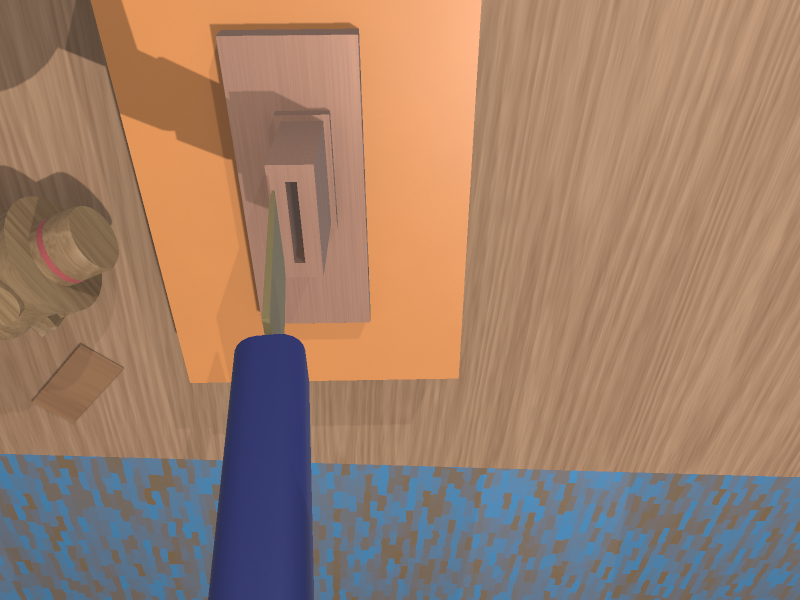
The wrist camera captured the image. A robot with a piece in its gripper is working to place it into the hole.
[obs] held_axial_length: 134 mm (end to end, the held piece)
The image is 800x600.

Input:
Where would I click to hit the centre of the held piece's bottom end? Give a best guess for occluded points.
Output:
(278, 227)

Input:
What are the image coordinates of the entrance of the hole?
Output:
(295, 224)

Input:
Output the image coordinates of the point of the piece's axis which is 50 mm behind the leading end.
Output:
(273, 347)

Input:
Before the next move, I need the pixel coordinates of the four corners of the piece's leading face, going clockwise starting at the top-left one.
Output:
(271, 191), (274, 191), (284, 260), (281, 260)

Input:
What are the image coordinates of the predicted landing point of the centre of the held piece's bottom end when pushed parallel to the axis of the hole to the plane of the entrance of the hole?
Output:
(280, 217)

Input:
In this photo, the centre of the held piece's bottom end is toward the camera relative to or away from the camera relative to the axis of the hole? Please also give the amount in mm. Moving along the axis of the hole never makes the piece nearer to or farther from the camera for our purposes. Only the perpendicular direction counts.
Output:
toward, 0.8 mm

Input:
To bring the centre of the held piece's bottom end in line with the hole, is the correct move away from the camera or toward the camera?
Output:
away

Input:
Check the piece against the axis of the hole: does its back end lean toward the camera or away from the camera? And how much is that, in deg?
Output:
away, 1.3°

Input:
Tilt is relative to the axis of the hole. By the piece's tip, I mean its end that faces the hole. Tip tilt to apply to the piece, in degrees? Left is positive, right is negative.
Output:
-6.9°

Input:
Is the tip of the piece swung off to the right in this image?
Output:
No.
